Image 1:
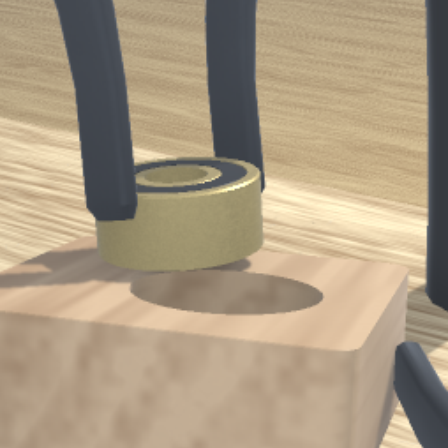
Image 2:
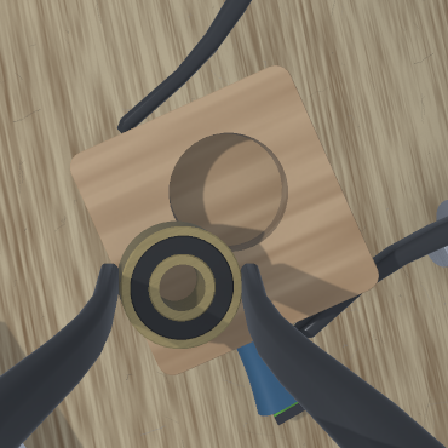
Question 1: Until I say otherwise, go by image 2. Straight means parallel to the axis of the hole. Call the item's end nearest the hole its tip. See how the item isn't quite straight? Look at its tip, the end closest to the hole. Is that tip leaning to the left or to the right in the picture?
Left
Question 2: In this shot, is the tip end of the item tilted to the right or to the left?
It's tilted to the left.
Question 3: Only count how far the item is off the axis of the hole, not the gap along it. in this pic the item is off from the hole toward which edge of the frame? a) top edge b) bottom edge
b
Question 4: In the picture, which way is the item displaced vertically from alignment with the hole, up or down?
Down
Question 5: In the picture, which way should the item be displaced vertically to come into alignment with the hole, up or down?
Up
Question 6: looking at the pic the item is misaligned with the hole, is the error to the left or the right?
to the left
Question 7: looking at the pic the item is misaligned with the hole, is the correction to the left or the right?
to the right
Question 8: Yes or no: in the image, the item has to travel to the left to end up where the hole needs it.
No
